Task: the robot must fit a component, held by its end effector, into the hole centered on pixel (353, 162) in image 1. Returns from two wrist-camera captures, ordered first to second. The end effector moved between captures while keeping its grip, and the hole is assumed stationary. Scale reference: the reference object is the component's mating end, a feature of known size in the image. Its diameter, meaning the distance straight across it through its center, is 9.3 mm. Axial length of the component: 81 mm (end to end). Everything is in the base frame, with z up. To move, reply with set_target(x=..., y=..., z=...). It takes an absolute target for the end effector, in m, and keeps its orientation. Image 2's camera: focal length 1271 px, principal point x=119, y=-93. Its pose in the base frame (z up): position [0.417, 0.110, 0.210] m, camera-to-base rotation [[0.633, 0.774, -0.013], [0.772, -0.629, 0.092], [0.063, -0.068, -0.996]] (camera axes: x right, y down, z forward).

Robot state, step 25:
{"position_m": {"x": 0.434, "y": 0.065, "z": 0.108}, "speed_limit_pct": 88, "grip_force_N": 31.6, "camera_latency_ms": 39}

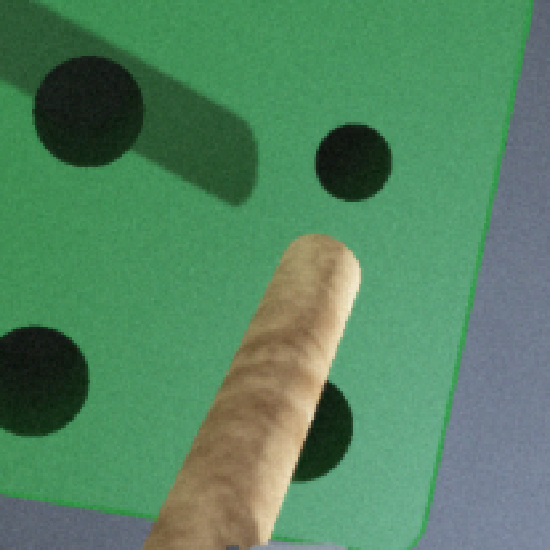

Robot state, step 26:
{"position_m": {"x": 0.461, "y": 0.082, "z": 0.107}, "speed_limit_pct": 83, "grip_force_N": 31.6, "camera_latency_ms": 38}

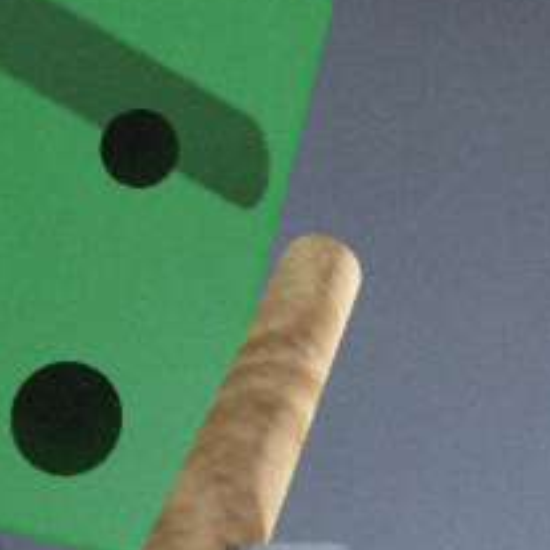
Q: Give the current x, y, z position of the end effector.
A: {"x": 0.461, "y": 0.082, "z": 0.107}
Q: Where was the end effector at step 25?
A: {"x": 0.434, "y": 0.065, "z": 0.108}
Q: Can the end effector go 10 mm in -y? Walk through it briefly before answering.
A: Now at {"x": 0.461, "y": 0.082, "z": 0.107}
Move by {"x": 0.000, "y": -0.010, "z": 0.000}
x: 0.461 + 0.000 = 0.461
y: 0.082 - 0.010 = 0.072
z: 0.107 + 0.000 = 0.107
Answer: set_target(x=0.461, y=0.072, z=0.107)
